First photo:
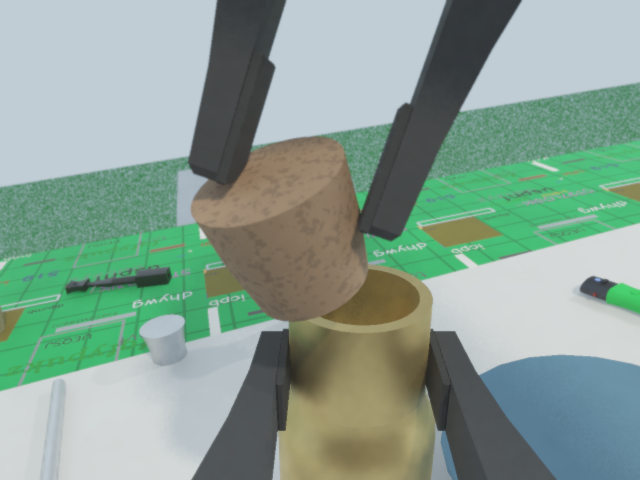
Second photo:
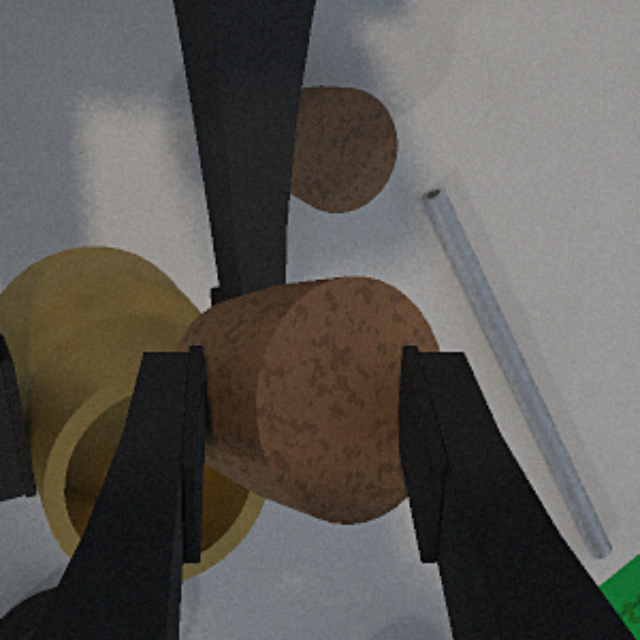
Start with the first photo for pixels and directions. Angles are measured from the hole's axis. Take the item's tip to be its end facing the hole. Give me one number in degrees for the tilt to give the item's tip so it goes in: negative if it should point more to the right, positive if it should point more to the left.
+18°
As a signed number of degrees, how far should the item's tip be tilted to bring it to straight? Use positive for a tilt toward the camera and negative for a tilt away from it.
+12°
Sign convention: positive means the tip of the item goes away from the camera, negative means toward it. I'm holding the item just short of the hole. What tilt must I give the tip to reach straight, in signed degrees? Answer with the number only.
-12
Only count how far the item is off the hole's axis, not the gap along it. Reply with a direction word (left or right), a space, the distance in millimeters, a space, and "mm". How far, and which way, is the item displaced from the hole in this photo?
left 10 mm
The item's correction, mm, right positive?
10 mm
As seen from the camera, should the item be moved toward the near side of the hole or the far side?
far
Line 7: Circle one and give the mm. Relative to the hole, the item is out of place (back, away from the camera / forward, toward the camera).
Forward, toward the camera, 17 mm
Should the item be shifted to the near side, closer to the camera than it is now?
No
